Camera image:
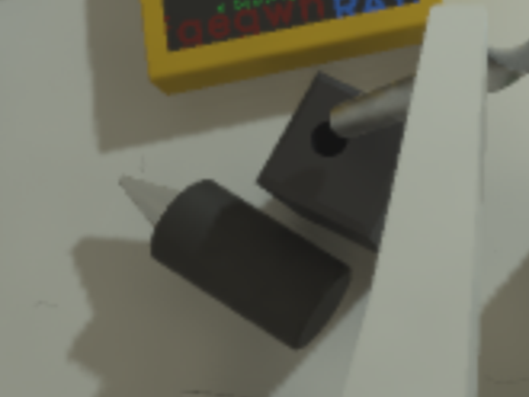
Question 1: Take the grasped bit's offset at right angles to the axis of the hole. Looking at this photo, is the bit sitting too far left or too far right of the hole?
It's sitting too far right.
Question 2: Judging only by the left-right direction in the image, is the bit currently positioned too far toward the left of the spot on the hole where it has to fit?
No
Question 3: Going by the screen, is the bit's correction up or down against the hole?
The correction is down on the screen.
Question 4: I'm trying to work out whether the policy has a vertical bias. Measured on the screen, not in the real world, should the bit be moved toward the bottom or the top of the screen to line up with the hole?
Bottom
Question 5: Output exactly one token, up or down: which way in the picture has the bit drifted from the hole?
up
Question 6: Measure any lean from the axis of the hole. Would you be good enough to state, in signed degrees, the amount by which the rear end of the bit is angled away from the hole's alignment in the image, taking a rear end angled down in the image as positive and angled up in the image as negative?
+5.2°
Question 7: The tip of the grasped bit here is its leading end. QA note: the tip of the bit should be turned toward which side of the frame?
Right
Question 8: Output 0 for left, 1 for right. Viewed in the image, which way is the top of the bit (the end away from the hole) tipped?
1
